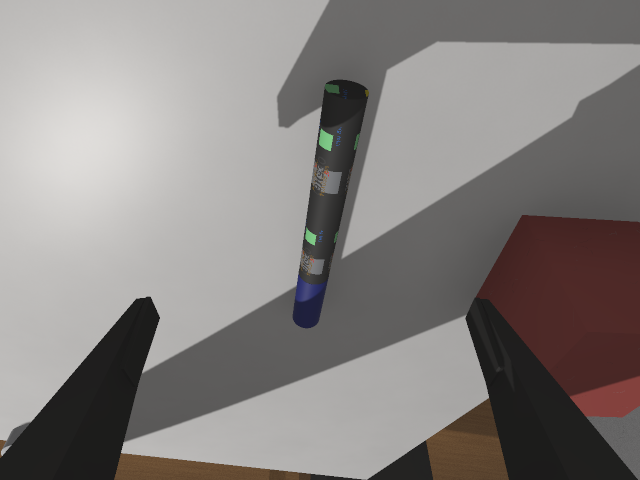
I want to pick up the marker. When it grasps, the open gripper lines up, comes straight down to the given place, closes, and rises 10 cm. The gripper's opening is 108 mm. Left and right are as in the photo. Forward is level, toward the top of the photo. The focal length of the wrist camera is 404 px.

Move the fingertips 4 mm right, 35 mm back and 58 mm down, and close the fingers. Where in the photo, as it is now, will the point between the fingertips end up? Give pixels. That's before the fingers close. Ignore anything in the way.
[323, 255]

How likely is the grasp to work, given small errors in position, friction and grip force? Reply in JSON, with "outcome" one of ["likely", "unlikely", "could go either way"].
{"outcome": "likely"}

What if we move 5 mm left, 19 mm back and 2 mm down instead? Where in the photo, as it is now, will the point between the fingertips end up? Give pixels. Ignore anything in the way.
[301, 334]

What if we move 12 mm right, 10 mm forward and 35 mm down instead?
[344, 217]

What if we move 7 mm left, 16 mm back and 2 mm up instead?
[295, 337]

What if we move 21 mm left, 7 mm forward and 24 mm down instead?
[258, 244]

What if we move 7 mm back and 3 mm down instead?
[313, 311]

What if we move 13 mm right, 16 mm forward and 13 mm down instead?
[350, 246]

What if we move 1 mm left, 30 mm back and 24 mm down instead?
[311, 303]

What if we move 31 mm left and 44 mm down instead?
[239, 222]
